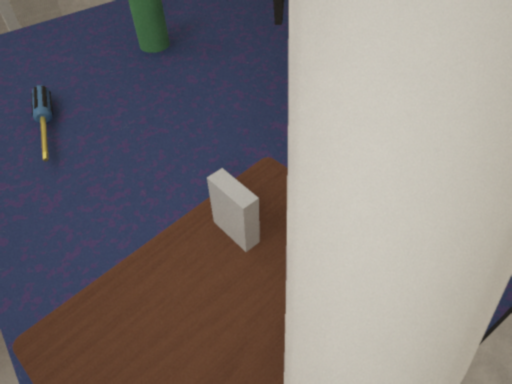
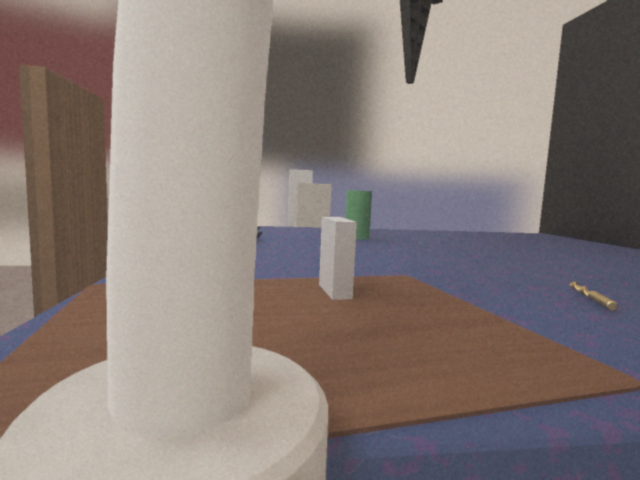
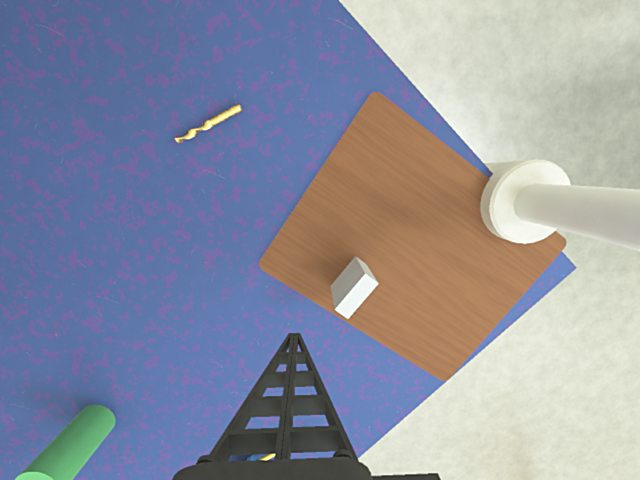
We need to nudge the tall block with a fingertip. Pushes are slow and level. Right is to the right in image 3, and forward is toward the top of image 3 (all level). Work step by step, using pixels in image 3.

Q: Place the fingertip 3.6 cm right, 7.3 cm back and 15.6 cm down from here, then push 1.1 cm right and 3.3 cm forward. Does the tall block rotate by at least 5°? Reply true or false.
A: Center of mass: (352, 284)
Path: (334, 318) to (344, 291)
Looking along the push, its line passes 0.3 cm left of the center of mass.
That leaves almost no lever to turn it.
Answer: false
